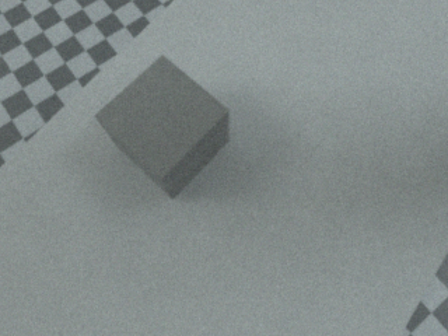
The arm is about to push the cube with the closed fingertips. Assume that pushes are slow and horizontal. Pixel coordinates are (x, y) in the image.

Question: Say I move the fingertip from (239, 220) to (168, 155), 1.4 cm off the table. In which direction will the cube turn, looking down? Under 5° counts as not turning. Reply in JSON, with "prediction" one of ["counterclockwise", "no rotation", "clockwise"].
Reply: {"prediction": "clockwise"}
